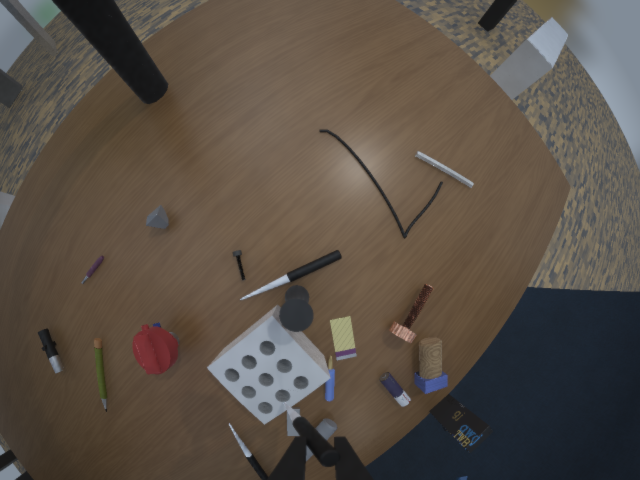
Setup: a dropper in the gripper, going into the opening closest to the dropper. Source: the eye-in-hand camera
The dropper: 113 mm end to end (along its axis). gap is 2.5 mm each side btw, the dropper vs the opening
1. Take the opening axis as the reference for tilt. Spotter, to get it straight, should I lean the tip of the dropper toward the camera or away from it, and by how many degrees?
Toward the camera, 17°
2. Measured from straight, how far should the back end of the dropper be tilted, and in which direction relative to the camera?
17°, away from the camera
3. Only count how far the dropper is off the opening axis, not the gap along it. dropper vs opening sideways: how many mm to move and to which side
1.8 mm, left
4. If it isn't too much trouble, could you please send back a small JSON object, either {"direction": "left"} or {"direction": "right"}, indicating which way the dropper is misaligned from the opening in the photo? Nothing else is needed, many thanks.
{"direction": "right"}
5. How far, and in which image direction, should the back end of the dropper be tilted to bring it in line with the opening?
12° to the left
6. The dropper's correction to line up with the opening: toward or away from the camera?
Toward
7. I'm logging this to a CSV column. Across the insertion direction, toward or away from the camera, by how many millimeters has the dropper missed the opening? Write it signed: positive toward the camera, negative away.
-4.4
